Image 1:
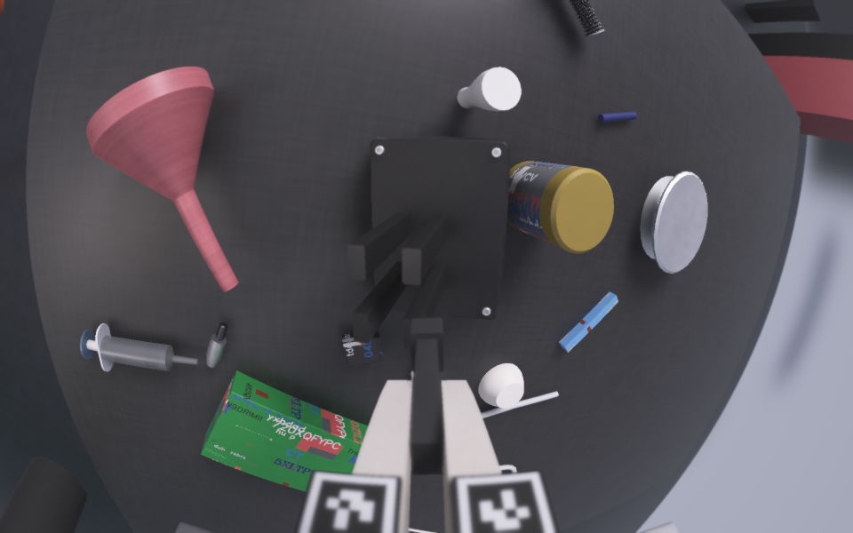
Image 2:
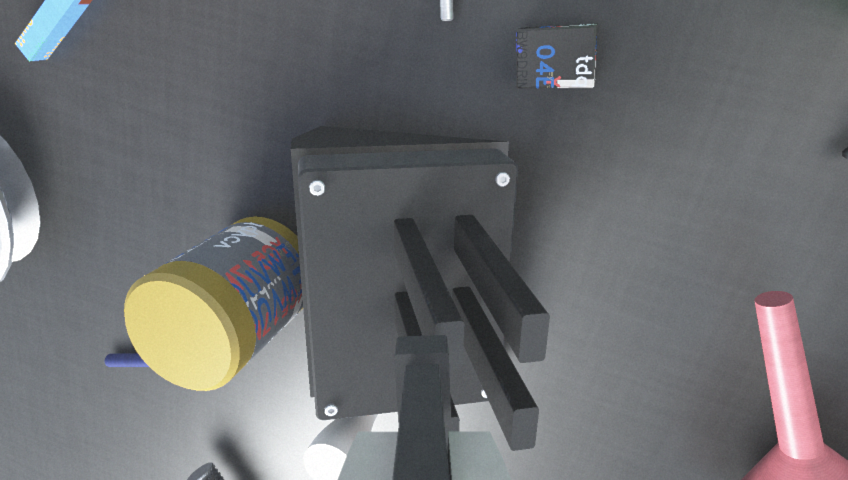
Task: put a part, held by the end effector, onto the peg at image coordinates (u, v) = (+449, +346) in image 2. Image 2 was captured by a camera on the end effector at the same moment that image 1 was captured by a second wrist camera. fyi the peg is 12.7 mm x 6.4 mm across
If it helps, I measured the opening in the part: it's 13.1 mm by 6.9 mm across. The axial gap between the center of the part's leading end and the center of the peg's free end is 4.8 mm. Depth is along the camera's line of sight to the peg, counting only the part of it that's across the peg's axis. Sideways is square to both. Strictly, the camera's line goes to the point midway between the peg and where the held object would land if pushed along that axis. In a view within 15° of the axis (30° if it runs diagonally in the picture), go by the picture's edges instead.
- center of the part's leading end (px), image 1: (427, 337)
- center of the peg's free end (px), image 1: (411, 334)
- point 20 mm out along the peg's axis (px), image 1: (397, 365)
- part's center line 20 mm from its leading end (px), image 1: (427, 378)
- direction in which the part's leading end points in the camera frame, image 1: [0.00, -0.45, 0.89]
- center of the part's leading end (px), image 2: (423, 371)
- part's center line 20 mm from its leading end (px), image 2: (423, 426)
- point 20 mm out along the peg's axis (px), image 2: (473, 406)
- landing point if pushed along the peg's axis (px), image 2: (419, 358)
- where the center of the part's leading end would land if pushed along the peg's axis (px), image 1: (429, 330)
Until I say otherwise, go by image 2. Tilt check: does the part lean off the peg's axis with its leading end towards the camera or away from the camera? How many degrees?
11° away
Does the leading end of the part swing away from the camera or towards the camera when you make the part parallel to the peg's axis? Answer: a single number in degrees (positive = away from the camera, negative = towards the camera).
-11
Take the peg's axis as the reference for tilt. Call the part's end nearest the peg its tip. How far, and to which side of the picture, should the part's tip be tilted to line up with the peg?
8° to the left
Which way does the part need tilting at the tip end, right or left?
Left
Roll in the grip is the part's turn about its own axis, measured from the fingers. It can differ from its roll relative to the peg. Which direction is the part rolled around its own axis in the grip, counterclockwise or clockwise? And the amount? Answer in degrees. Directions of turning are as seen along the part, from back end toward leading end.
2° counterclockwise
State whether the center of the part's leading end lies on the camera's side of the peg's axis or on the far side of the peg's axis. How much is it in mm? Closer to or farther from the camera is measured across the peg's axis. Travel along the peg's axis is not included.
0 mm
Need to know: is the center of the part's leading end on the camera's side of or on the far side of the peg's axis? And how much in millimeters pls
0 mm
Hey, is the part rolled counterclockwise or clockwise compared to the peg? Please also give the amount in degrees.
2° counterclockwise
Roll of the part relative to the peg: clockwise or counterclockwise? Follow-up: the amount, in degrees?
2° counterclockwise
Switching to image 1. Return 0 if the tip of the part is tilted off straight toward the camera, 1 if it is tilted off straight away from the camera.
0
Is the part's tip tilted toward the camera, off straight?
Yes.
